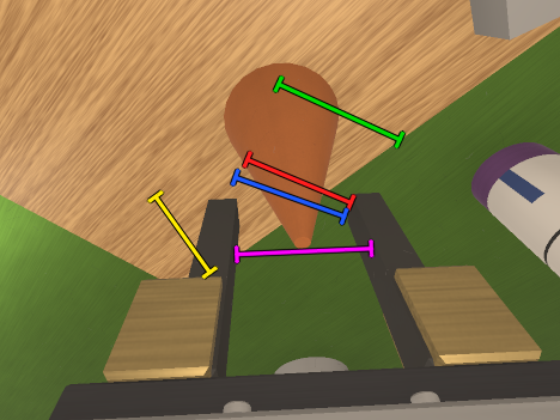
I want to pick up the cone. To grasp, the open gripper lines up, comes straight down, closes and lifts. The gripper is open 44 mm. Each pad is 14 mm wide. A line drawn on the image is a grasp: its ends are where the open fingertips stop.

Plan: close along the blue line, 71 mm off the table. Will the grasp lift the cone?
Yes.
